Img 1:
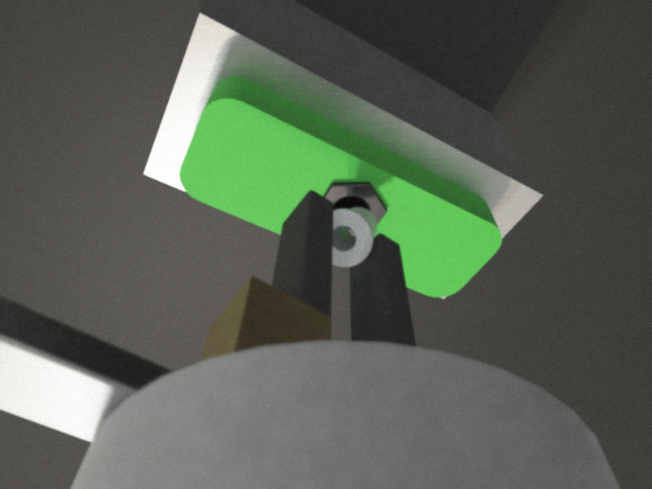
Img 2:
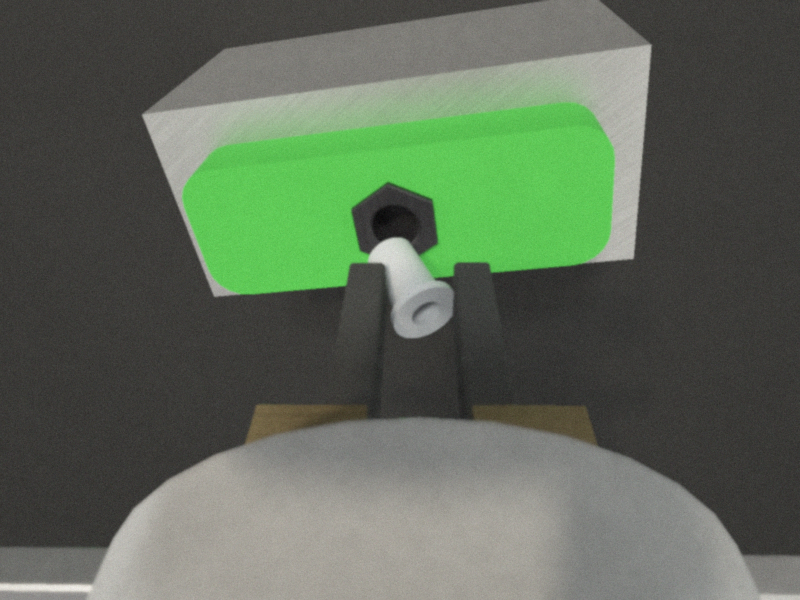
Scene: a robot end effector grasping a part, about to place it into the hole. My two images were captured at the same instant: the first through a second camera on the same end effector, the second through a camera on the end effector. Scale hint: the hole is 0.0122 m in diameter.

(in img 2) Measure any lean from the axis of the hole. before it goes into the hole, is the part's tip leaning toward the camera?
yes

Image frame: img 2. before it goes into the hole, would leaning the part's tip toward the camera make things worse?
yes

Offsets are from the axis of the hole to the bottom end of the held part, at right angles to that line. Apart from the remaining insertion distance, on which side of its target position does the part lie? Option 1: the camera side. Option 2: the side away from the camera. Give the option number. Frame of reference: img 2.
2

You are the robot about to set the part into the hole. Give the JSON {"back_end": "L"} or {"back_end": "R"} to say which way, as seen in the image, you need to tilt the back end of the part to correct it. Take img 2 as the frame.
{"back_end": "L"}

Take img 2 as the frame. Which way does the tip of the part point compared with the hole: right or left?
Left

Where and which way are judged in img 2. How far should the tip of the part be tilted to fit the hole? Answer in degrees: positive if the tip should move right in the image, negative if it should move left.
+29°
